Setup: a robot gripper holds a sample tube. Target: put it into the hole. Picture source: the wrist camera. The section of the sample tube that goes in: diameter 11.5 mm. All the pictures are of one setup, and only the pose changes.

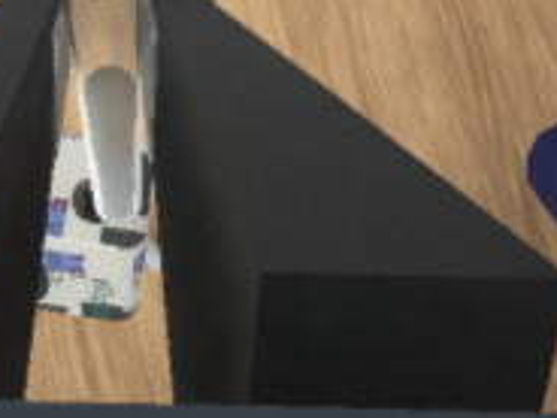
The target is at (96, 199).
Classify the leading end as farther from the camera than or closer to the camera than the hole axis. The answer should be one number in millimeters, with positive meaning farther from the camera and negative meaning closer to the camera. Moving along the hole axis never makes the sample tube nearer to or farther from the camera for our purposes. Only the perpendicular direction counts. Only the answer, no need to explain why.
-2
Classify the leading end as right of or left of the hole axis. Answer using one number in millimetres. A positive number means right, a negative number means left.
5
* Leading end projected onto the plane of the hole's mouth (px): (117, 206)

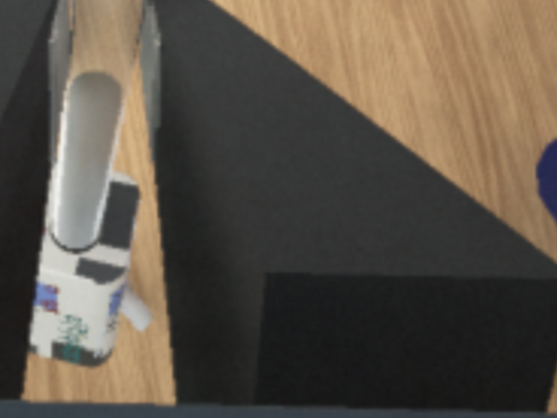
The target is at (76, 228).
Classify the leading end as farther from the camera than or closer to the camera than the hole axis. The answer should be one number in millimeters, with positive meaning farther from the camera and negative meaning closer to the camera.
0
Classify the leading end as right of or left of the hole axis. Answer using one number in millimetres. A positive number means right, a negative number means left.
0
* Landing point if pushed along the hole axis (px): (76, 228)

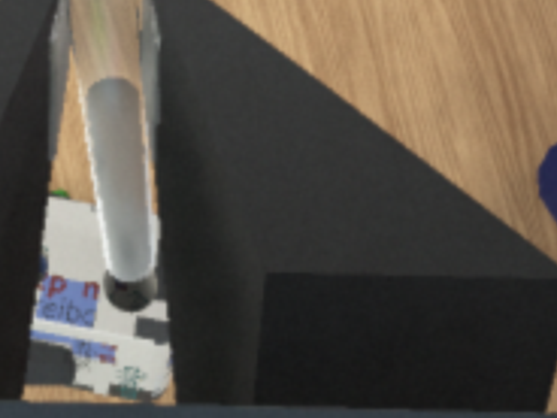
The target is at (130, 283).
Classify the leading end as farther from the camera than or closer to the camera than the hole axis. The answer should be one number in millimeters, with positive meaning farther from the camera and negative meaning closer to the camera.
3
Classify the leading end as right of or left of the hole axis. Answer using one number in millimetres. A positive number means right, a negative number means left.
0
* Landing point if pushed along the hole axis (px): (129, 270)

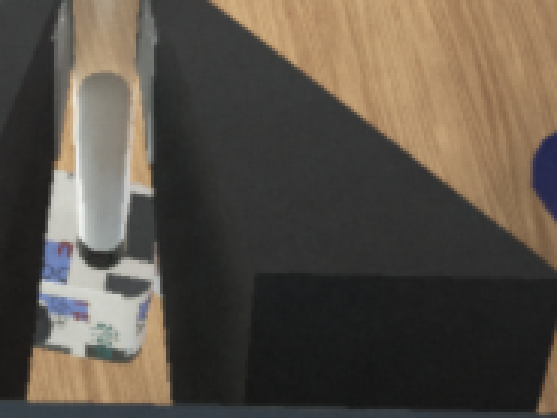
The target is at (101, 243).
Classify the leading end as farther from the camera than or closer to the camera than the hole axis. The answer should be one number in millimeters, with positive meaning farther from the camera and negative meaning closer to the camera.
0
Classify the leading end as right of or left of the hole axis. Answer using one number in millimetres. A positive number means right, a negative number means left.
0
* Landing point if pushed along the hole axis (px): (101, 243)

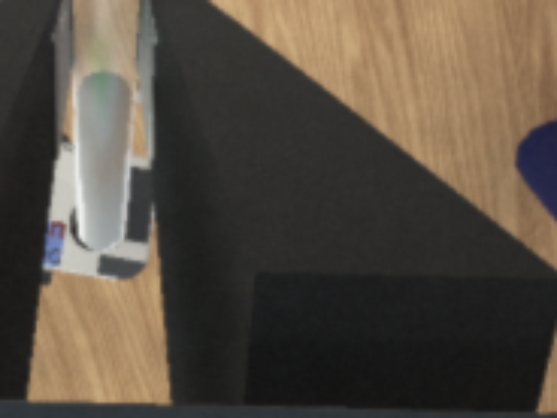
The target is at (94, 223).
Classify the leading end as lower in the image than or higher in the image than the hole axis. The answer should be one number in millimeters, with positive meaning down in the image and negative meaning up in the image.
2
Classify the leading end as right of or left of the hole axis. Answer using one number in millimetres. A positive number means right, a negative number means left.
2
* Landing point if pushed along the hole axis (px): (102, 230)

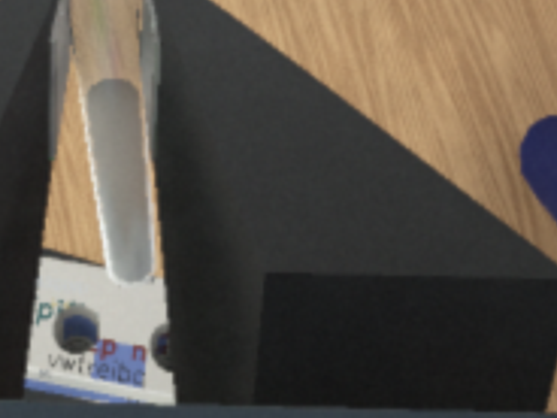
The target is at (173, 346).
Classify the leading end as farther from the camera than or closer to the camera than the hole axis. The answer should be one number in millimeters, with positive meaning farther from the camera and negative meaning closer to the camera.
0
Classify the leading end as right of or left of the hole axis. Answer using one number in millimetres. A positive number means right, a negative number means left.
-13
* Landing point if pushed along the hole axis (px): (126, 335)
